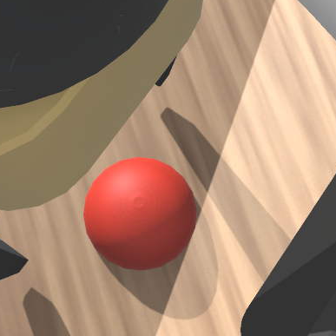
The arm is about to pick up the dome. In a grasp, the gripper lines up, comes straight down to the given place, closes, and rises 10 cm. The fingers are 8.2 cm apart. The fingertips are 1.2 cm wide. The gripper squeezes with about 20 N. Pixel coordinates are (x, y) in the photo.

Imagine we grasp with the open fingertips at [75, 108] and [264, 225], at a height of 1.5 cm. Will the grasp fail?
Yes.
